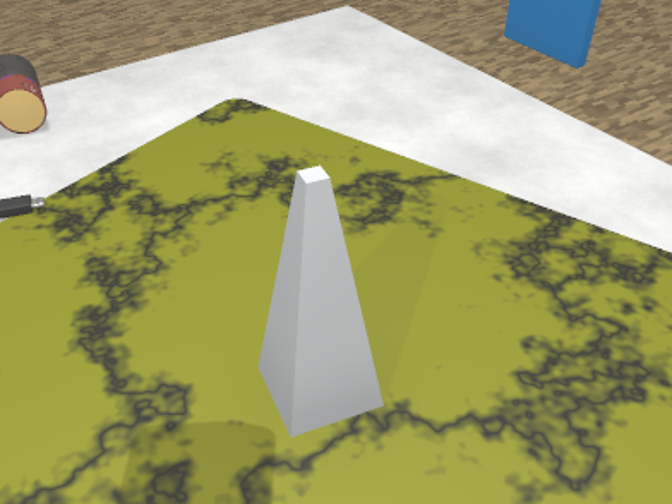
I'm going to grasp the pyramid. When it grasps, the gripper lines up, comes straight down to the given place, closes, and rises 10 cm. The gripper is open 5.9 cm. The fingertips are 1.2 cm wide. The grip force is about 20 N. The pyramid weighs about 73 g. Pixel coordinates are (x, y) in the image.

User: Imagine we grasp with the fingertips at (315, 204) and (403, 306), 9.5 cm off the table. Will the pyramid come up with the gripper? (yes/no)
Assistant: no
